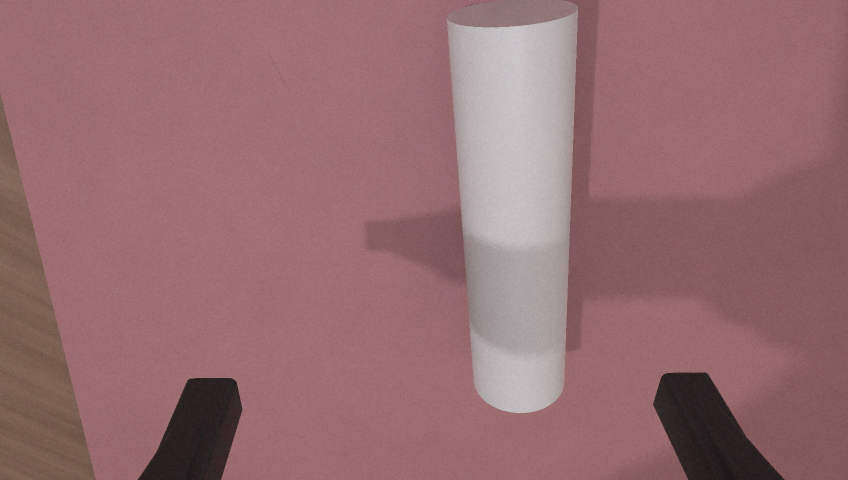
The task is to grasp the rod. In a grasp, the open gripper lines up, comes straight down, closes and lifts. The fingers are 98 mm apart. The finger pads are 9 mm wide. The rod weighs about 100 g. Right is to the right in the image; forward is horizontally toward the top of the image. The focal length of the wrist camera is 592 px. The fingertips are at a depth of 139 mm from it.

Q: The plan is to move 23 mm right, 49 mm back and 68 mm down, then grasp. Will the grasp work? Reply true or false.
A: true

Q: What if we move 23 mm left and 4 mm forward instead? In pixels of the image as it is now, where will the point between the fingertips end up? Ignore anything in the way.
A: (351, 380)

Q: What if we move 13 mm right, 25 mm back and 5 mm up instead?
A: (502, 477)

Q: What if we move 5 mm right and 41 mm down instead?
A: (459, 287)

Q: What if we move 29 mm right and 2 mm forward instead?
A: (574, 382)
